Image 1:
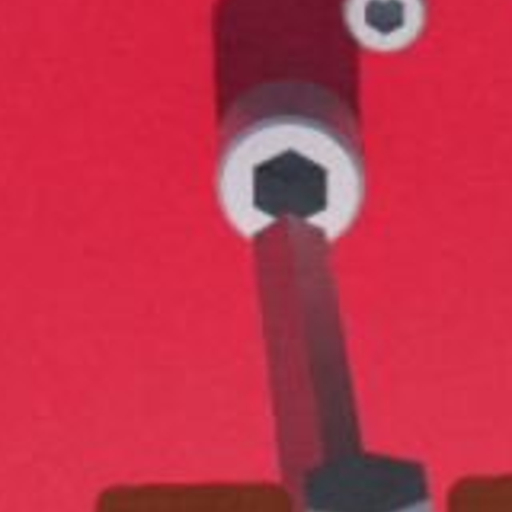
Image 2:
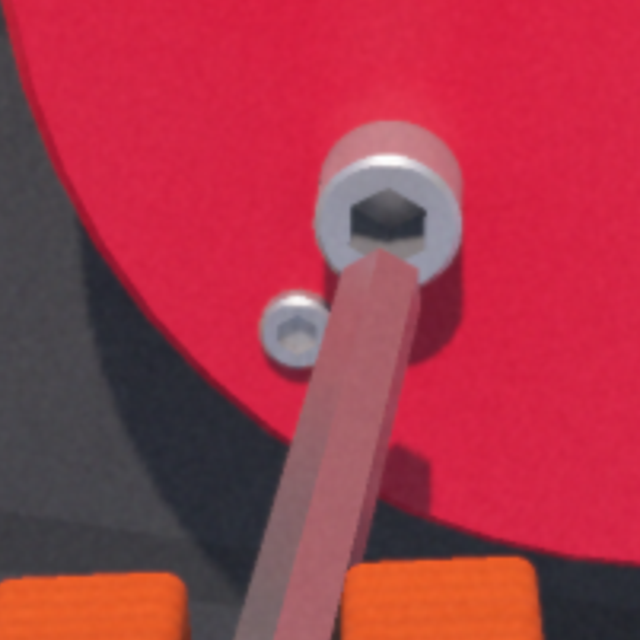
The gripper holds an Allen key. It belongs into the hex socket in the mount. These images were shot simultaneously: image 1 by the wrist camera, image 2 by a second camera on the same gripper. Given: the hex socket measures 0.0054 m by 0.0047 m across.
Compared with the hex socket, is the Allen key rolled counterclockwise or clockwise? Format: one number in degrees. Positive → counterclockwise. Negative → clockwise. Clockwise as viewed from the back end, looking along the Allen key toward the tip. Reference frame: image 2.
5
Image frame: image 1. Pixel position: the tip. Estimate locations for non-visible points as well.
(289, 249)
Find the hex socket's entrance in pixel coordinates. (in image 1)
(290, 187)
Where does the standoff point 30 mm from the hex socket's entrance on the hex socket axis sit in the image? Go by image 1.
(288, 426)
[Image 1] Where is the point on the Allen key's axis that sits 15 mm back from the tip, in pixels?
(307, 370)
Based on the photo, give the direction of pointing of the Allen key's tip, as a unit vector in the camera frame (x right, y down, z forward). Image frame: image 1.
[-0.14, -0.57, 0.81]
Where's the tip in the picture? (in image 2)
(382, 286)
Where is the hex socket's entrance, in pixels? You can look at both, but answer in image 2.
(387, 228)
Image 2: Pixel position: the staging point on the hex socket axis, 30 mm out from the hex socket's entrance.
(366, 454)
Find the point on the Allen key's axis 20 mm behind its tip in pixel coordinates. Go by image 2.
(342, 438)
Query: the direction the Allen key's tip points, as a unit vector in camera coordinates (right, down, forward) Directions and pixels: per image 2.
[0.09, -0.55, 0.83]
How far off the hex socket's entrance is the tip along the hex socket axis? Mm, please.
8.6 mm
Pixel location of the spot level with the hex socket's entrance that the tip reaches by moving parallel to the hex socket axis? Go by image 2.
(387, 228)
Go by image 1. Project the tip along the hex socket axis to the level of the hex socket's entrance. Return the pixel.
(289, 187)
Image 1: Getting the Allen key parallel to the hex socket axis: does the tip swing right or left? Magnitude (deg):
4° right
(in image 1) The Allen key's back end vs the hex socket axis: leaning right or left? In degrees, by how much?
4° right
